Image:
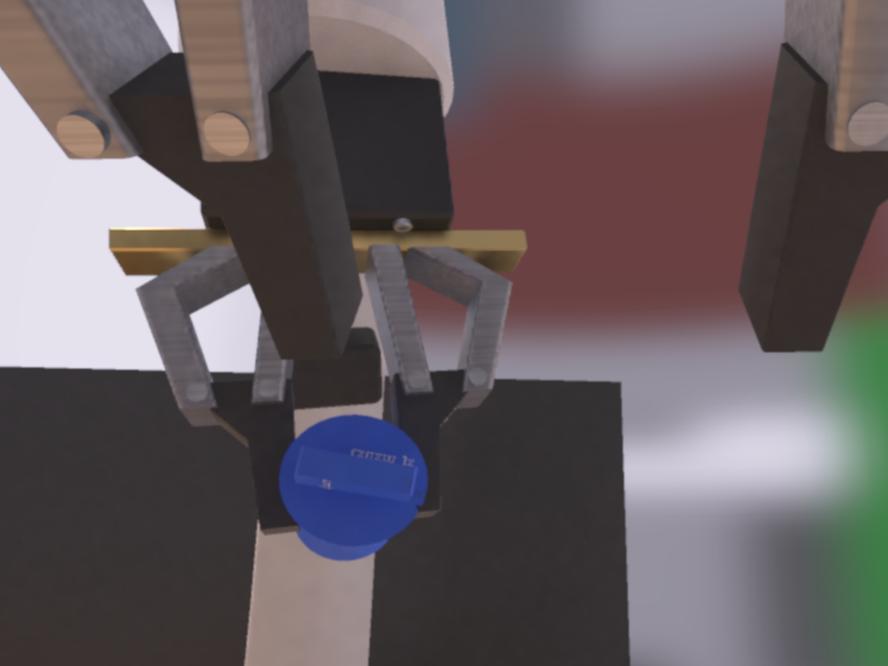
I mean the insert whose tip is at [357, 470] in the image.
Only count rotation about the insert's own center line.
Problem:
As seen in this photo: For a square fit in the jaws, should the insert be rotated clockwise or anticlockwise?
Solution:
anticlockwise
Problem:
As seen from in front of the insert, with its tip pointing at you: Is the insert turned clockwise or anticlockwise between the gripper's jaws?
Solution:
clockwise
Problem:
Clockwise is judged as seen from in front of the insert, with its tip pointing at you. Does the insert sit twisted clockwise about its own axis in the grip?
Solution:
yes
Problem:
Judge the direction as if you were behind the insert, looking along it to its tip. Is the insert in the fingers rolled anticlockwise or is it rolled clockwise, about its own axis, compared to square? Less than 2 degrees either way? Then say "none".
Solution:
anticlockwise
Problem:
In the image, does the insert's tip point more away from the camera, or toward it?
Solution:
toward
